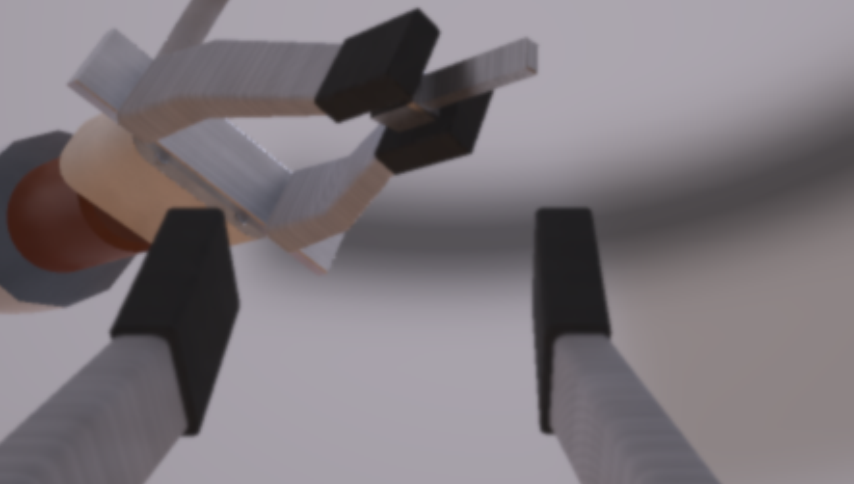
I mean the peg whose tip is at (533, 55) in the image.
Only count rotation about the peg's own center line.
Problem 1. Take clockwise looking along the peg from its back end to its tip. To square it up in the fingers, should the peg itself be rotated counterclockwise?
yes

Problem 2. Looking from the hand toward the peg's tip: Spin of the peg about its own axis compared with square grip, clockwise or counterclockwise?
clockwise

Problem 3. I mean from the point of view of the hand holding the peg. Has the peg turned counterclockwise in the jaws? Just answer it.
no

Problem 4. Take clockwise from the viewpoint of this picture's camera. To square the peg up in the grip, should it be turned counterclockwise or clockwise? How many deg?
clockwise, 18°
